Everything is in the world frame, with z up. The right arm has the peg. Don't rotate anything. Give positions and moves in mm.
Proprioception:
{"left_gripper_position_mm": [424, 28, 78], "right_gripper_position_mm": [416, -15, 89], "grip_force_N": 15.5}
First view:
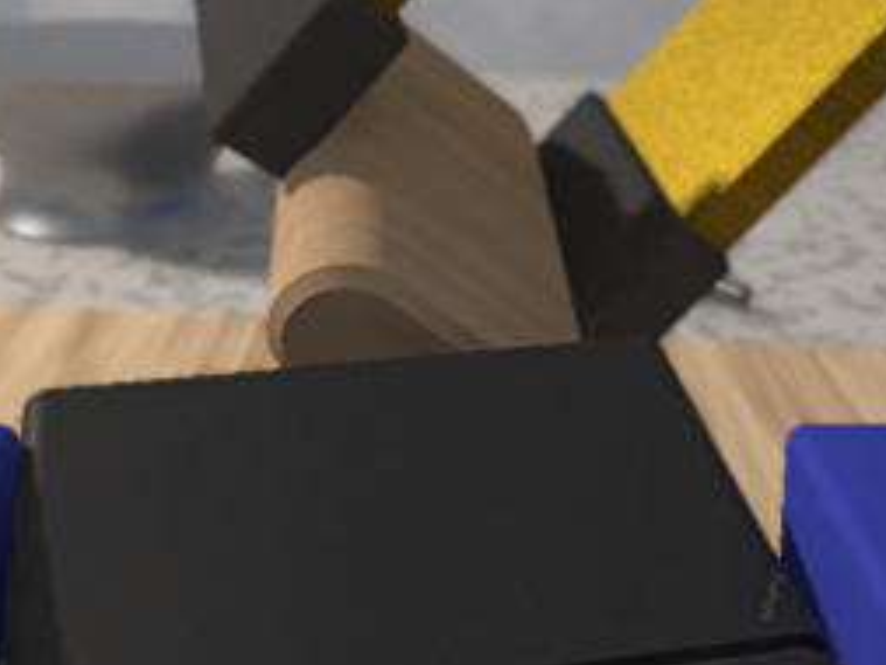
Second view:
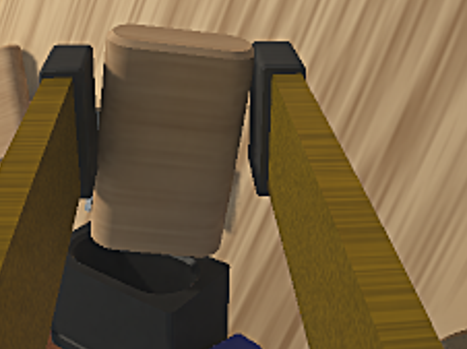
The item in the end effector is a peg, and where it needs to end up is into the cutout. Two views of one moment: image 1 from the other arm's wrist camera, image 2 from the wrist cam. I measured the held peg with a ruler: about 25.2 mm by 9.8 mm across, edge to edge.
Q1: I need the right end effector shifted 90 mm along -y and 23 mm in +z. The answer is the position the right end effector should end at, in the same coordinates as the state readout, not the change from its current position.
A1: [416, -105, 112]
